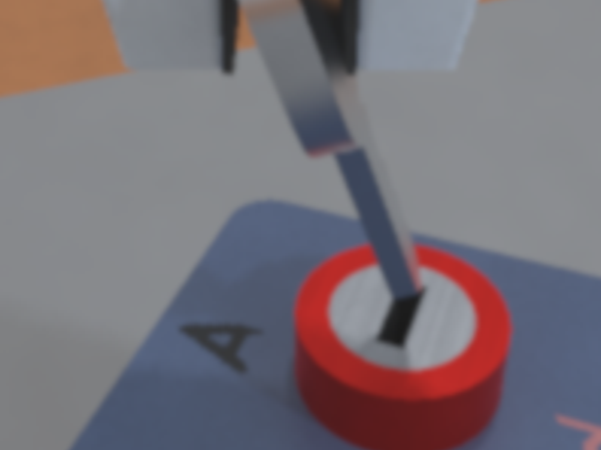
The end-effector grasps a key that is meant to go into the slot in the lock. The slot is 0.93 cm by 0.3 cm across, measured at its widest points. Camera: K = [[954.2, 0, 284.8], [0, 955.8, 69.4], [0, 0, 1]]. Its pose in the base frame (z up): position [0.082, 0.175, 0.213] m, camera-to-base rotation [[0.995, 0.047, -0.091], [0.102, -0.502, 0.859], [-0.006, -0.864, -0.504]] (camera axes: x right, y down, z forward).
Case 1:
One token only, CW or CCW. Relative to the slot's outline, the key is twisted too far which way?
CCW

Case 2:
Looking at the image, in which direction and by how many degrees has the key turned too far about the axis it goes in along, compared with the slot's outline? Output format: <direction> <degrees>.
counterclockwise 21

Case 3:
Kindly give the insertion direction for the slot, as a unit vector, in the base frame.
[0.00, 0.00, -1.00]

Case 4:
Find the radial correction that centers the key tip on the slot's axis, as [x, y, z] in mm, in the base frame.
[-0.1, 3.5, 0.0]

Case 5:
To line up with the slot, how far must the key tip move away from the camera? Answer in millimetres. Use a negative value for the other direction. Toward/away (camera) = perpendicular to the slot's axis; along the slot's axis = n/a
3.4

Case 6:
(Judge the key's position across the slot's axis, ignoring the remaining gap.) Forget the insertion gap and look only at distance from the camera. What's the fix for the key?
Move it away from the camera.

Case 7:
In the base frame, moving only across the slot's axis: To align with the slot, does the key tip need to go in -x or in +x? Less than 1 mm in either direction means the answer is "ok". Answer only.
ok

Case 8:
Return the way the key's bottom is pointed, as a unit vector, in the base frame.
[0.29, 0.17, -0.94]

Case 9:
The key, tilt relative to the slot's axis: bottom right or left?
Right

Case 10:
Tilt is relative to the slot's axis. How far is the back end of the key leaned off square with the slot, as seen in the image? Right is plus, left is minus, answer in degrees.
-16°

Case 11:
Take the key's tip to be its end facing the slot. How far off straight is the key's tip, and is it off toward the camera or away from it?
11°, away from the camera
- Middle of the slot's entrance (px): (401, 313)
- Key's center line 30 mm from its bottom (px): (315, 35)
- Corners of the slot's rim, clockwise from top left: (399, 280), (427, 287), (404, 349), (374, 341)
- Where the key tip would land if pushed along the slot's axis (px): (402, 338)
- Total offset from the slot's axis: 3.5 mm
